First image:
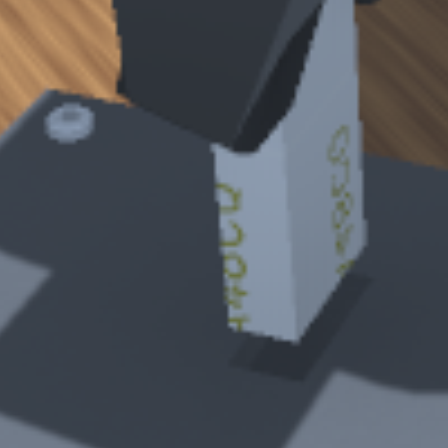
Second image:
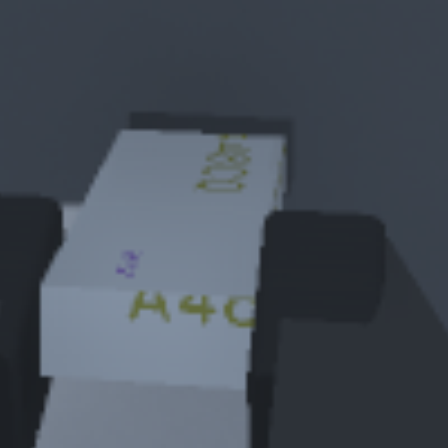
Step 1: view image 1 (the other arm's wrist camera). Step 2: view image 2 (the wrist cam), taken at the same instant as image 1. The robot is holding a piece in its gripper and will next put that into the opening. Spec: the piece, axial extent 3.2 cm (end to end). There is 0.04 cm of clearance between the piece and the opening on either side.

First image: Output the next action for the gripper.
It's lined up and straight, so slide it straight in.
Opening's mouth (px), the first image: [302, 320]
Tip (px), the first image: [299, 284]
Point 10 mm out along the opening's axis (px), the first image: [295, 216]
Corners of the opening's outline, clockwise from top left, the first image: [301, 262], [373, 278], [302, 382], [226, 365]
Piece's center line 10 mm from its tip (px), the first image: [291, 178]
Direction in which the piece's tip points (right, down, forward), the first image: [-0.02, 0.82, 0.57]
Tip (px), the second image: [201, 167]
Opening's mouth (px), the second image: [208, 153]
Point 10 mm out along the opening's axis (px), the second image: [194, 194]
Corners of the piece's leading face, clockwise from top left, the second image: [121, 129], [284, 137], [283, 206], [120, 197]
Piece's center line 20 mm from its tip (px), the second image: [170, 263]
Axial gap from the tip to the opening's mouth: 3.6 mm
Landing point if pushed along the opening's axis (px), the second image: [206, 153]
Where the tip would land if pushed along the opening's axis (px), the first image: [301, 321]
